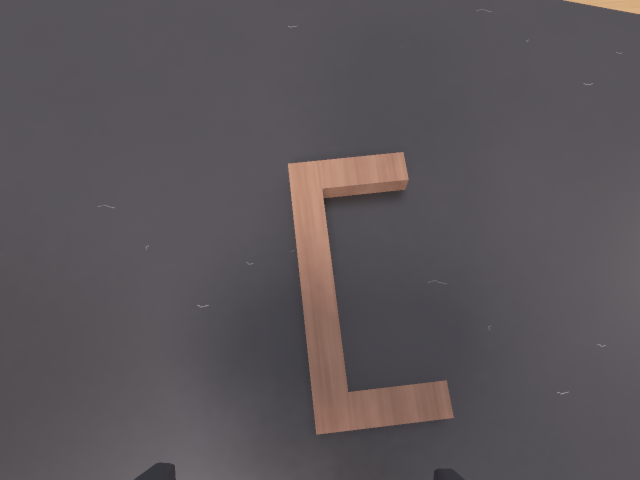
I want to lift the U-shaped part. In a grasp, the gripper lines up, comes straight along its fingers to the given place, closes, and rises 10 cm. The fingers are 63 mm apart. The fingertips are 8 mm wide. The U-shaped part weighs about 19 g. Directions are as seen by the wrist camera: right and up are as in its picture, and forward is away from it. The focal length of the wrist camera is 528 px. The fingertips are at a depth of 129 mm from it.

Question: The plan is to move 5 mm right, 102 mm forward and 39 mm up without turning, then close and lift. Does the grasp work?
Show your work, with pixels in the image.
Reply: Open fingertips: (249, 282) and (394, 284)
Their height above the table: 7 mm
Way in: clear.
The fingers overlap it by 7 mm from their tips.
Width at the pads: 15 mm
Once gripped, the pads press on it about 5° from head-on.
Weight: about 19 g
Center of mass: (342, 285)
The pads can hold that.
Answer: Yes.

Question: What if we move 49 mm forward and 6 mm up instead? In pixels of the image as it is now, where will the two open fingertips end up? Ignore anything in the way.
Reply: (215, 392) and (402, 395)

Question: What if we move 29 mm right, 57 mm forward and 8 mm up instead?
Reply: (303, 379) and (482, 382)

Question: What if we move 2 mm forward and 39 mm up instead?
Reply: (177, 313) and (431, 317)

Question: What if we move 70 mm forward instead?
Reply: (226, 392) and (393, 395)

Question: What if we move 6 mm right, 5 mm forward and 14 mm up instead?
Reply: (206, 409) and (454, 414)

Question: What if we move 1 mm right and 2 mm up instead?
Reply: (180, 466) and (438, 471)
